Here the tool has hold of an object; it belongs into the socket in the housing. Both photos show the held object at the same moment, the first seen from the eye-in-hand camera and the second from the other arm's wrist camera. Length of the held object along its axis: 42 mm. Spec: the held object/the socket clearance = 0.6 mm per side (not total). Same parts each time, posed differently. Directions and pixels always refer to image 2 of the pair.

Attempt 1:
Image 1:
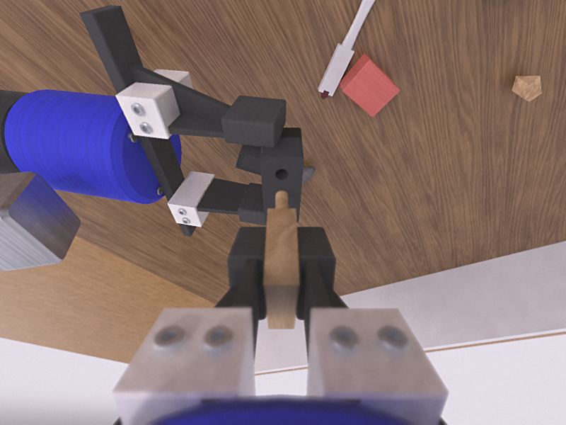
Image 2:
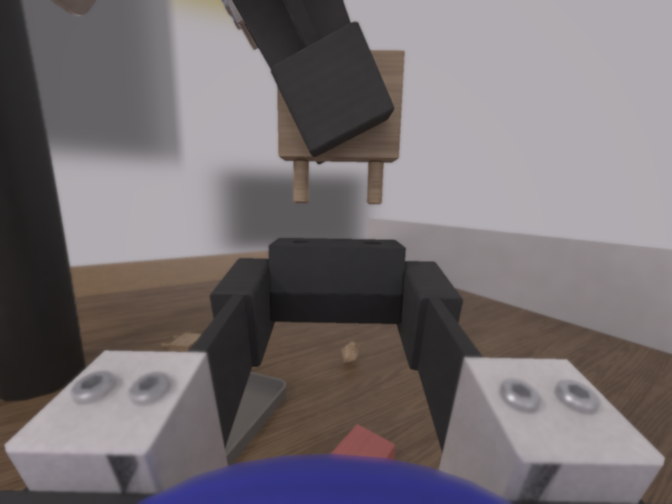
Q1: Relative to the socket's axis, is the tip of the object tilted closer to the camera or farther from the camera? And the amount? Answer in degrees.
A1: 0°

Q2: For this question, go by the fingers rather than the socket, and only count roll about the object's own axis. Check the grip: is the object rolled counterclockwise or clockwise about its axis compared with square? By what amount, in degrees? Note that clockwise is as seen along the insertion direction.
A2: 0°
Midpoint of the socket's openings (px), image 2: [337, 242]
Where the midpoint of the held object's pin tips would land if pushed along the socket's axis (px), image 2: [337, 242]
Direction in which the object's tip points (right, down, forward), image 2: [-0.02, 0.98, 0.19]

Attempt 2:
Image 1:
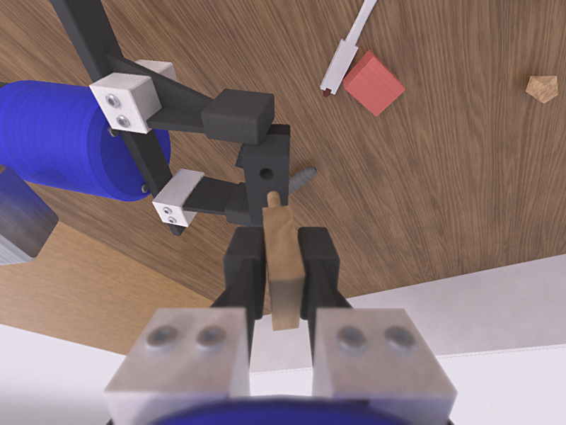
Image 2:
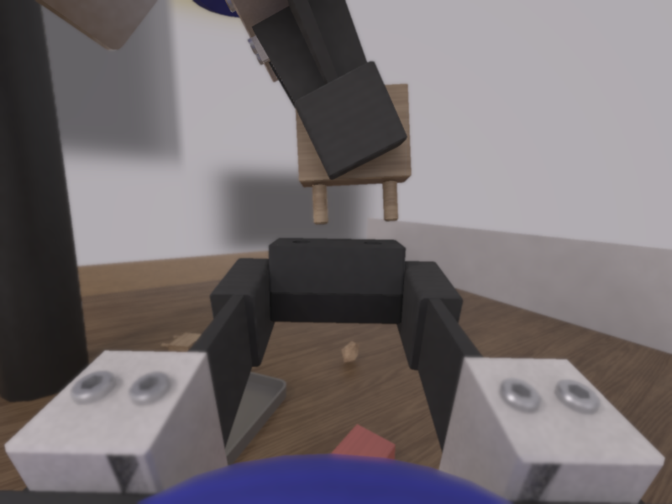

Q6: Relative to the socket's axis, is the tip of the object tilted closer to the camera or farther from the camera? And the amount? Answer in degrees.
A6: Closer, 9°

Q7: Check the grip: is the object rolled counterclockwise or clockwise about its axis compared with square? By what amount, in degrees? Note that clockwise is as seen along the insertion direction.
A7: 0°
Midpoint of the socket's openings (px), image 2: [337, 242]
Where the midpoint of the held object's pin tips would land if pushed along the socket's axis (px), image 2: [355, 241]
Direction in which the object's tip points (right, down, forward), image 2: [0.05, 1.00, 0.03]

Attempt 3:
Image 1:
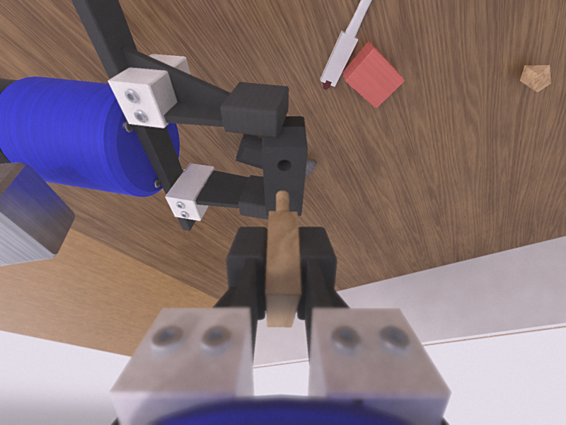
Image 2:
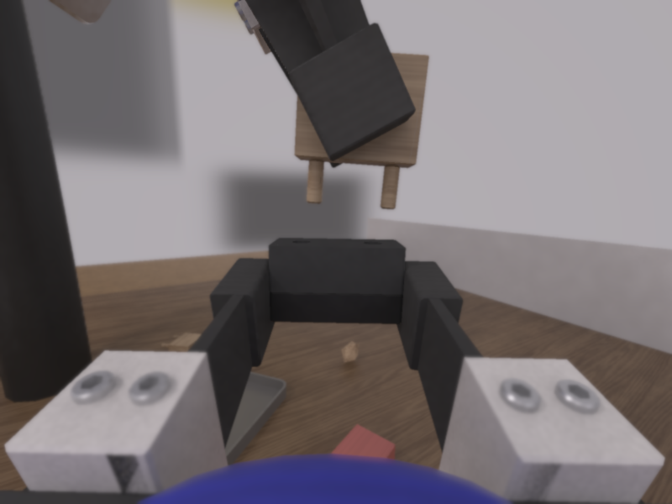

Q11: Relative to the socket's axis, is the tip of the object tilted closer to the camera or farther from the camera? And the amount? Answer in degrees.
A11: 0°

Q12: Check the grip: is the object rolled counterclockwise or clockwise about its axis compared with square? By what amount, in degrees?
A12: Clockwise, 2°
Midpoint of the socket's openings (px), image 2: [337, 242]
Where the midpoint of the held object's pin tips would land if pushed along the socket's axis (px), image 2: [349, 243]
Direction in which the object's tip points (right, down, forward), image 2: [-0.08, 0.98, 0.19]

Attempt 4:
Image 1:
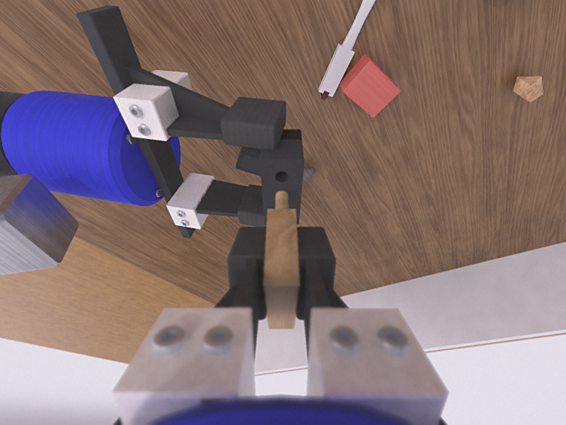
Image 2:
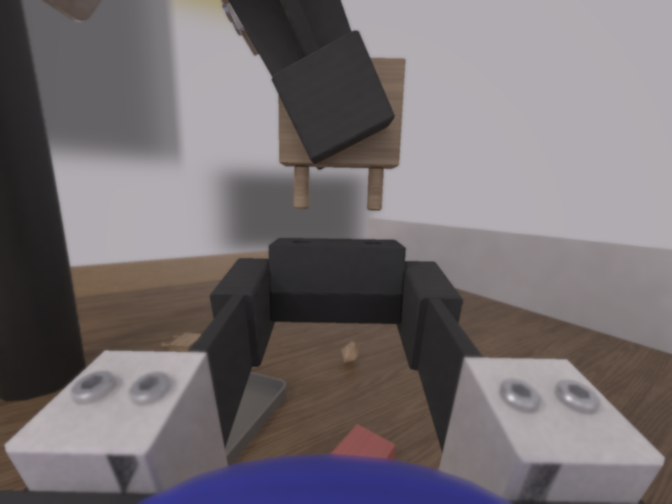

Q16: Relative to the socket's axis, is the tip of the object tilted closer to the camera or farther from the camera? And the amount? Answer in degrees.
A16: 0°

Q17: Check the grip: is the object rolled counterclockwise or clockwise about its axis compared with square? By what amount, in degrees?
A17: 0°
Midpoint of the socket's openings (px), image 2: [337, 242]
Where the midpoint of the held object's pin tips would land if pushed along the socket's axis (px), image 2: [337, 242]
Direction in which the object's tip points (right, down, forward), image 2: [-0.02, 0.98, 0.19]
